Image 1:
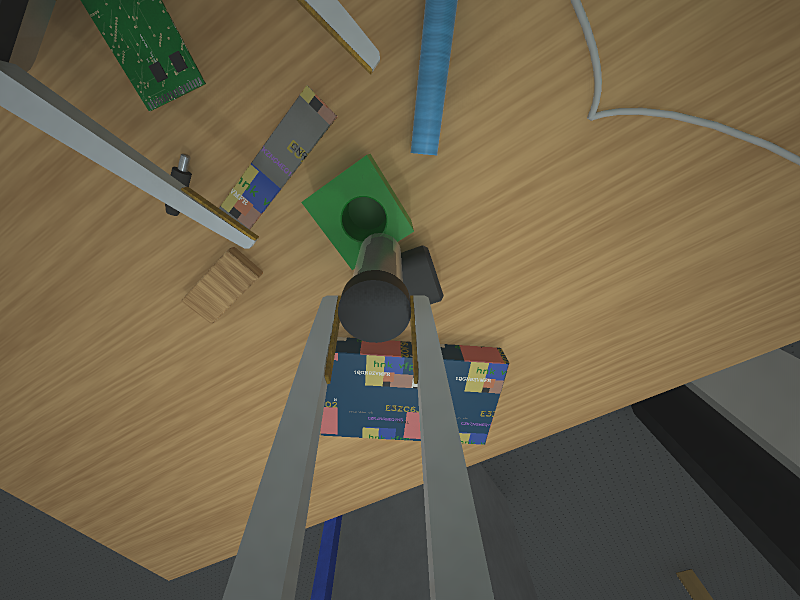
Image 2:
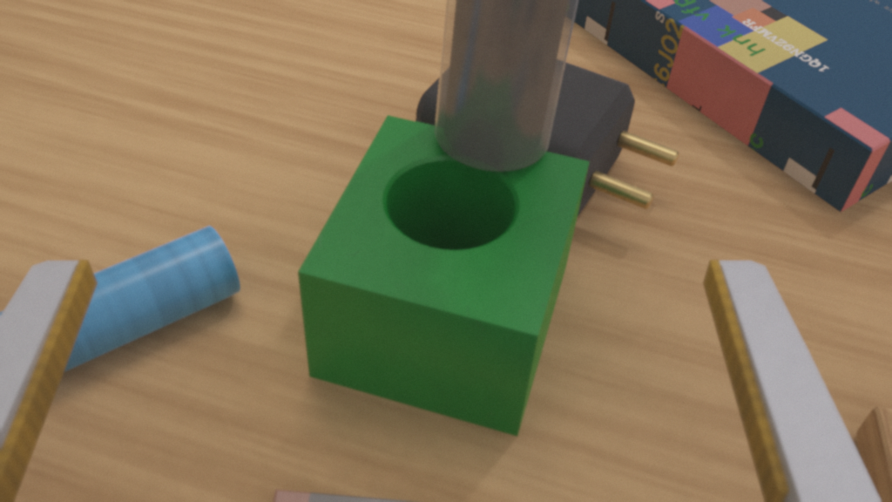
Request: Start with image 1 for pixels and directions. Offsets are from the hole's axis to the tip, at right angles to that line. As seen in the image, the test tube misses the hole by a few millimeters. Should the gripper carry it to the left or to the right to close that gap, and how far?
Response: To the left, 14.0 mm
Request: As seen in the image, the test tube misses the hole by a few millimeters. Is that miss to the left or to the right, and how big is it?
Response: To the right, 14.0 mm
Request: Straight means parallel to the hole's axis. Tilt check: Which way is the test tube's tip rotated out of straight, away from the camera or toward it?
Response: The tip is rotated 2° toward the camera.
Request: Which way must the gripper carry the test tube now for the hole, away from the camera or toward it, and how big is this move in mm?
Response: Toward the camera, 17.2 mm.
